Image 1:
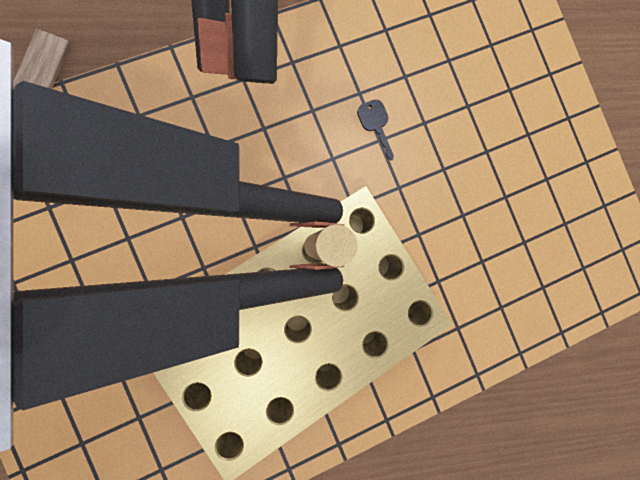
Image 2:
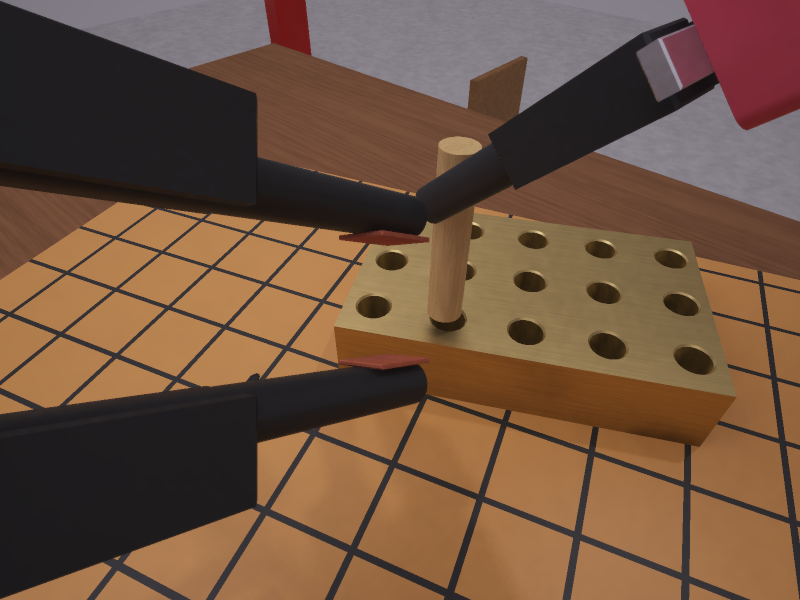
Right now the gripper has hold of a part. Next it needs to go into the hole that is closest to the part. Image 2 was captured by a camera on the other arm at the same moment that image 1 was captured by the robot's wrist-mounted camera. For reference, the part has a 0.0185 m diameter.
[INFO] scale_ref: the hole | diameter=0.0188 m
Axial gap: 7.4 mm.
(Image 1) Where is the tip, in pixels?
[316, 245]
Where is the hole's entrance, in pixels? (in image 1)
[315, 250]
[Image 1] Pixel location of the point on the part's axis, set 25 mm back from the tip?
[320, 245]
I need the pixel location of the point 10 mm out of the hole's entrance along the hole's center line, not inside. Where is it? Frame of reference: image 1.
[316, 250]
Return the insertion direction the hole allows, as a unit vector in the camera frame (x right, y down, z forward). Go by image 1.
[-0.11, 0.04, 0.99]
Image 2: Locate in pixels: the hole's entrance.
[448, 317]
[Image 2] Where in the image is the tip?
[444, 310]
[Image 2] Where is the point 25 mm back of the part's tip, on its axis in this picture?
[447, 274]
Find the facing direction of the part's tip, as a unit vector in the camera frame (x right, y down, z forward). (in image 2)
[-0.01, 0.76, 0.65]
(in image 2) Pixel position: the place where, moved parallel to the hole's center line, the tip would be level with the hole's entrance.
[443, 320]
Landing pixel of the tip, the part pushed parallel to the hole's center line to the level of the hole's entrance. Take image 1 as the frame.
[316, 245]
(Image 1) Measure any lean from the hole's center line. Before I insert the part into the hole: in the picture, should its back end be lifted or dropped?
Lifted
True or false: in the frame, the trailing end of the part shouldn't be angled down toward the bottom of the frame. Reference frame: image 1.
True
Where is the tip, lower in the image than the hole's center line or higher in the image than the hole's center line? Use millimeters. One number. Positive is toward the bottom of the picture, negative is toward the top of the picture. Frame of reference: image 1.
-3.3
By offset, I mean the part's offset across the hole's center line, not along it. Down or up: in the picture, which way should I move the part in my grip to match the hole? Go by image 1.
down
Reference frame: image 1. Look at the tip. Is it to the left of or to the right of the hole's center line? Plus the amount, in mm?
right, 0.5 mm
